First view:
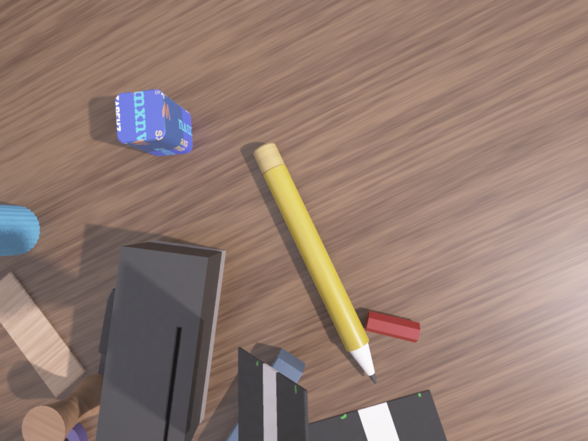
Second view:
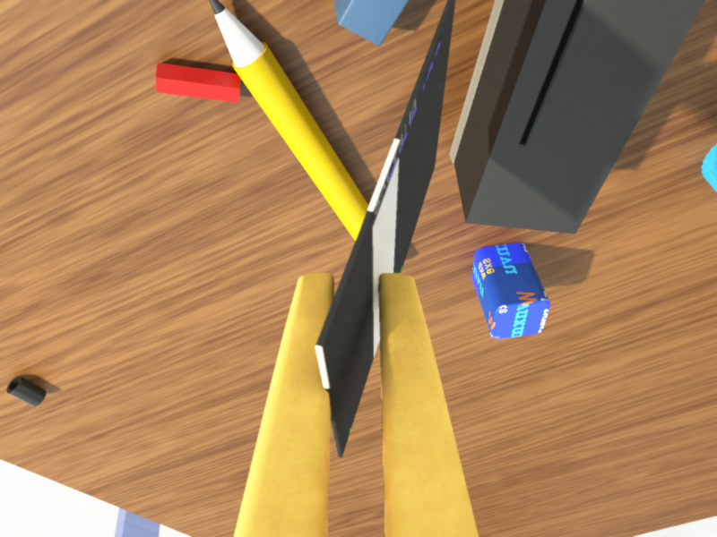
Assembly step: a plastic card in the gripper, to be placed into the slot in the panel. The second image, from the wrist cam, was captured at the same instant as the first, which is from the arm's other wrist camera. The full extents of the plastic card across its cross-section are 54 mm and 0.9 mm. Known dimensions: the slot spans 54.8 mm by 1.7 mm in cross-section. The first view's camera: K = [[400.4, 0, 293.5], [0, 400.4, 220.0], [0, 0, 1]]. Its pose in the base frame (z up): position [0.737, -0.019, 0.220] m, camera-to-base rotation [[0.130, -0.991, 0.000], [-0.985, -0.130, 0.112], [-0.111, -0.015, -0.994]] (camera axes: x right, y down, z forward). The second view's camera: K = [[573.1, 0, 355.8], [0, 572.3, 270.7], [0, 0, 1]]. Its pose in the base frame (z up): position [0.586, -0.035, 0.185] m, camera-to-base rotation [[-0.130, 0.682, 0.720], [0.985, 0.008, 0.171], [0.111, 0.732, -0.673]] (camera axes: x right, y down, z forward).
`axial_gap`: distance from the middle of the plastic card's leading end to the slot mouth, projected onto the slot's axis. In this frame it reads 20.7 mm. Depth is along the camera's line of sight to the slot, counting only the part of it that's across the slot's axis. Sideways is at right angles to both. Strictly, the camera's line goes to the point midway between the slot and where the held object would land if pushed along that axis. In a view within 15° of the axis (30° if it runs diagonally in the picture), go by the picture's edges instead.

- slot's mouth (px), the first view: (171,387)
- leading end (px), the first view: (239,416)
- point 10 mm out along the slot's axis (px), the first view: (164,396)
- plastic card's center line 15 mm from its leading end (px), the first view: (246,427)
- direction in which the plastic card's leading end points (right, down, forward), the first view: [-0.30, 0.19, 0.94]
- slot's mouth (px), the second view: (556,61)
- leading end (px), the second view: (442,89)
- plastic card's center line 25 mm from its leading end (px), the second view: (418,161)
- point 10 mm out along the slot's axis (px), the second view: (565,79)
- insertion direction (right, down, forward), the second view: [0.00, -0.73, 0.69]
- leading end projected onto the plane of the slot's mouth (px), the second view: (434,51)
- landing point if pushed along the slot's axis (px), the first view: (245,394)
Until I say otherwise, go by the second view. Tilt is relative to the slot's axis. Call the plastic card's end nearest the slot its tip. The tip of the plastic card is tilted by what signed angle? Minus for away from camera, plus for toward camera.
+1.7°
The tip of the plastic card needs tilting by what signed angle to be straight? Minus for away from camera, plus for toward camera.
-1.7°
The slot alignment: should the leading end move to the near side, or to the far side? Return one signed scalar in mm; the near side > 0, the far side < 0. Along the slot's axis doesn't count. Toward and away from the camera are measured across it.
-18.4
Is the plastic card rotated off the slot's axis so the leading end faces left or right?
right
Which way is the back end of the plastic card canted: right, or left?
It's canted left.
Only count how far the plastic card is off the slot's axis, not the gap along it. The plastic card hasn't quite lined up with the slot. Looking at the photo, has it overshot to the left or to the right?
It has overshot to the left.
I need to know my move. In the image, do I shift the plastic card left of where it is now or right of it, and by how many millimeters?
Right of it, 28.6 mm
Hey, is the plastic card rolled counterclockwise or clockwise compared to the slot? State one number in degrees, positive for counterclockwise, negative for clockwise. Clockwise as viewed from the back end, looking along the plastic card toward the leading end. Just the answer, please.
7.5
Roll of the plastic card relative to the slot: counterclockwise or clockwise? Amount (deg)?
7.5° counterclockwise
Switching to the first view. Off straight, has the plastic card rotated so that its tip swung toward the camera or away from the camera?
Away from the camera
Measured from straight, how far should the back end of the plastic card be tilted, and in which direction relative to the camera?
17.7°, away from the camera
